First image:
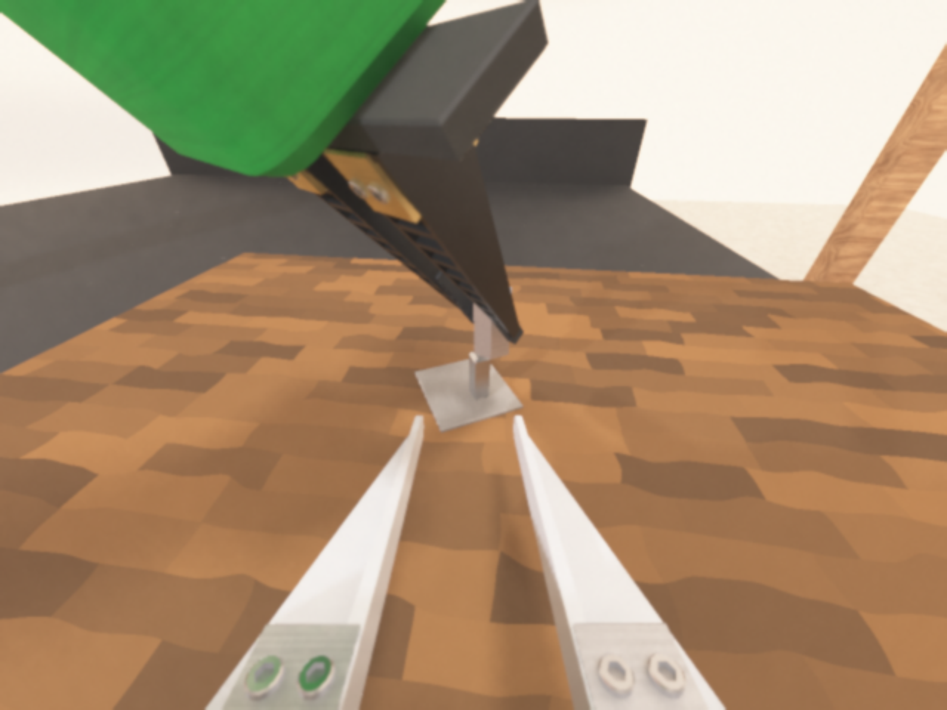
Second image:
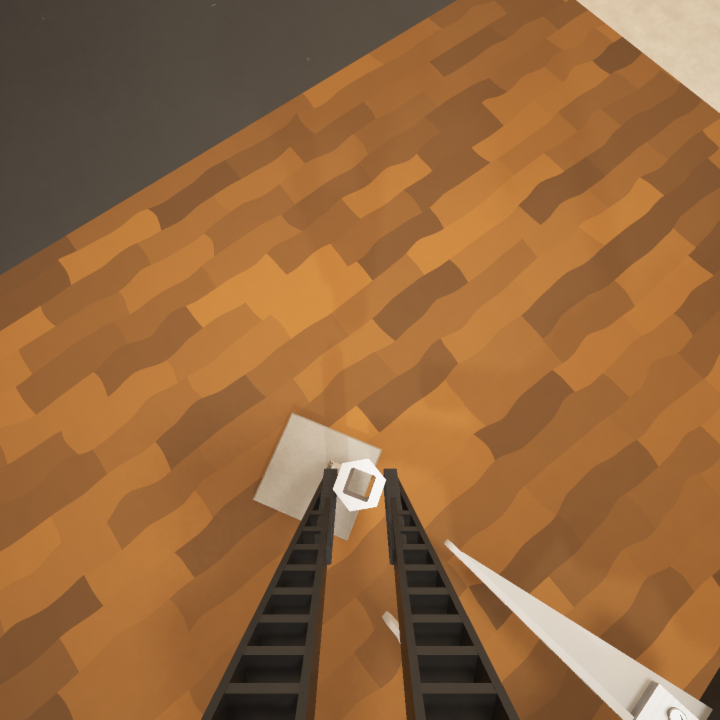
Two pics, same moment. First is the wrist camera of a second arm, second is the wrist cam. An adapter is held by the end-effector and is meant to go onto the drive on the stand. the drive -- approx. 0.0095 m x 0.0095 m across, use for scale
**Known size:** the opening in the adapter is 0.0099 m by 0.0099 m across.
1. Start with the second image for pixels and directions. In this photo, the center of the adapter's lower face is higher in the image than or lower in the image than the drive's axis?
Lower
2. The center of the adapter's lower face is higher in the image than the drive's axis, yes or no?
No
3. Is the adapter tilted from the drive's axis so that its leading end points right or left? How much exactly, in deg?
Right, 2.1 degrees
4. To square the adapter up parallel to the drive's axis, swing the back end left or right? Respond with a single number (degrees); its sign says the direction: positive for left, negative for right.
-2.1
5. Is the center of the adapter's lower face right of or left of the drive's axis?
Right
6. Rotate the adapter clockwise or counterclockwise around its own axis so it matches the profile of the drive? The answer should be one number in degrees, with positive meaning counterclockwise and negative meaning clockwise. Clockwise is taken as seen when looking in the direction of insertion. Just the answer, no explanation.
-1.6
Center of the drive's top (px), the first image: (479, 353)
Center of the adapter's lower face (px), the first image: (491, 349)
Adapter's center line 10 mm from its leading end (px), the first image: (492, 331)
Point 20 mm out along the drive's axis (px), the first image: (480, 322)
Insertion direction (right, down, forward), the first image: [-0.01, 0.82, 0.58]
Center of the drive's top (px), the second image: (335, 473)
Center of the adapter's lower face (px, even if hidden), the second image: (361, 482)
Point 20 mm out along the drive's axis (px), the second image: (332, 473)
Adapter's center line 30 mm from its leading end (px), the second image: (359, 484)
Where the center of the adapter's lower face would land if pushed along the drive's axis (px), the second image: (361, 482)
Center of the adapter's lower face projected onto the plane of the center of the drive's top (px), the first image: (491, 366)
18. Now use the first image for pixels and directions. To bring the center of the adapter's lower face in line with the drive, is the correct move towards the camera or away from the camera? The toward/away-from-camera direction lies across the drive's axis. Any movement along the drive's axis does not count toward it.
Away
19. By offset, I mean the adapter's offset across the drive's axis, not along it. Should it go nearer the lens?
No
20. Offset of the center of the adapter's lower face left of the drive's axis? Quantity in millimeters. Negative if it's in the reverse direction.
-6.3
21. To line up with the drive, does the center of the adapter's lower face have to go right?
No
